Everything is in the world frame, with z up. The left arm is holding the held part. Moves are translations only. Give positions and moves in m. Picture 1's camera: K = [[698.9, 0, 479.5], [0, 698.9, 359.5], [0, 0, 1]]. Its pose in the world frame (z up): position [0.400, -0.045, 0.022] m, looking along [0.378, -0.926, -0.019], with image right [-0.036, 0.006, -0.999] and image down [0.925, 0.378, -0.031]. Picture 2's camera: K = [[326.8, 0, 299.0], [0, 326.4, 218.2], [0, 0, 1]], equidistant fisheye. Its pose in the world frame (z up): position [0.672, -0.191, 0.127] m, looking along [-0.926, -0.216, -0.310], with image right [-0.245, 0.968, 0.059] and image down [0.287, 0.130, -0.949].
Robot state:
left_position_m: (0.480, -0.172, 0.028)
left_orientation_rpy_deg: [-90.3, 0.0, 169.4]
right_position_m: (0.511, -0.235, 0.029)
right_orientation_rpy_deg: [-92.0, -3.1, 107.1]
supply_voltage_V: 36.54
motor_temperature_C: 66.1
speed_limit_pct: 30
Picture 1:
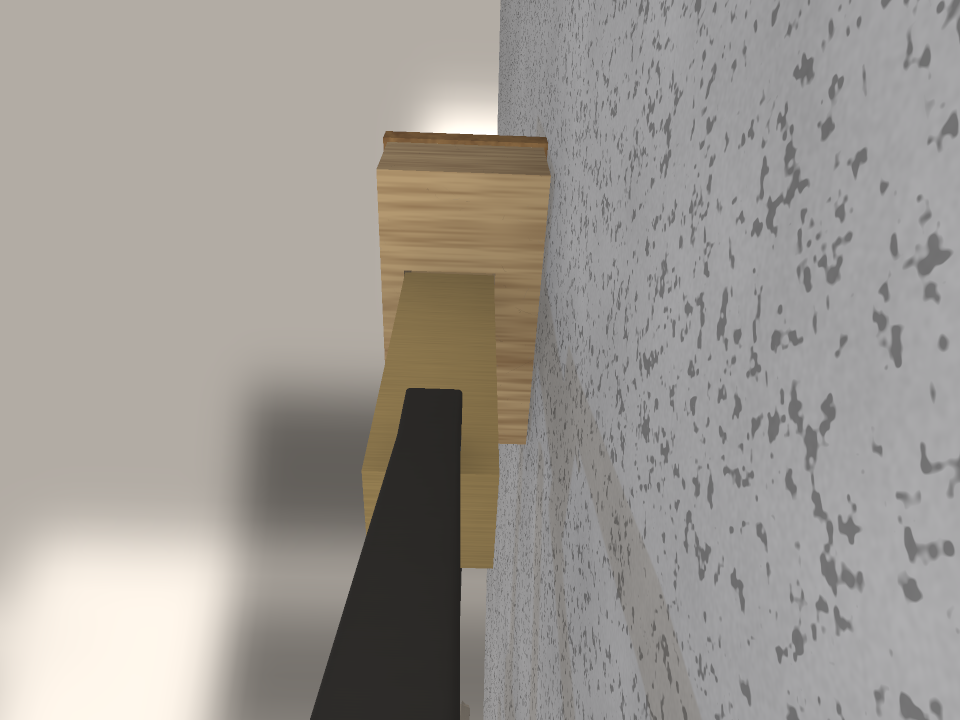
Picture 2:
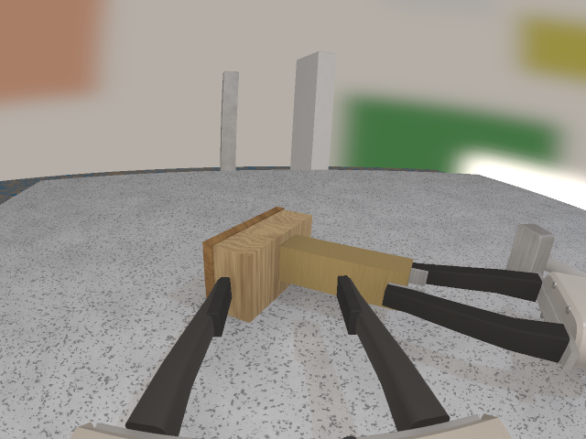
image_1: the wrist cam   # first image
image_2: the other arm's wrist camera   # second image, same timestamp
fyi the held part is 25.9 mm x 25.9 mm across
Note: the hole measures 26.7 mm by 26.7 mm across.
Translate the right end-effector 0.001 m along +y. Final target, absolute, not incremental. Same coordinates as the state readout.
(0.511, -0.234, 0.029)
